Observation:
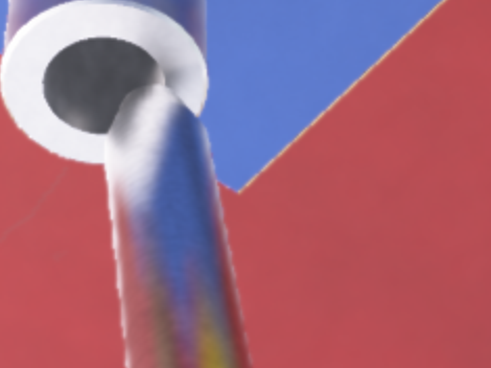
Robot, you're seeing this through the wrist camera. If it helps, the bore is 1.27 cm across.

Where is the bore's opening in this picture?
(103, 87)
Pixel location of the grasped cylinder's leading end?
(151, 109)
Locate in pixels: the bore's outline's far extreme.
(103, 134)
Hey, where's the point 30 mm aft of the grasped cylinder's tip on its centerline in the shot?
(181, 312)
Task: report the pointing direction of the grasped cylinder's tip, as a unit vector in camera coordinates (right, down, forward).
[-0.06, -0.66, 0.75]
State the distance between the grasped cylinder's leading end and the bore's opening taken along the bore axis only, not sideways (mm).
3 mm
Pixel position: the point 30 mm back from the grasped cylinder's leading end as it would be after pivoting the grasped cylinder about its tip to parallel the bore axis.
(148, 324)
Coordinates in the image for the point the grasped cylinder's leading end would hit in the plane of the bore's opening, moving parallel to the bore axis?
(151, 93)
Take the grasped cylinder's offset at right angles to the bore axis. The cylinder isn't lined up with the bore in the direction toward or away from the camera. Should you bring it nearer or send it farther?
Nearer
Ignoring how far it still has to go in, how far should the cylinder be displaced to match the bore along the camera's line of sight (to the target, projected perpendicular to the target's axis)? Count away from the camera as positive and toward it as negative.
-1 mm
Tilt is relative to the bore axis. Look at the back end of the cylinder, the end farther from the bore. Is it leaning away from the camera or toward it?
Toward it
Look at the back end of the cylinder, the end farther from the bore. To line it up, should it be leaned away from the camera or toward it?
Away
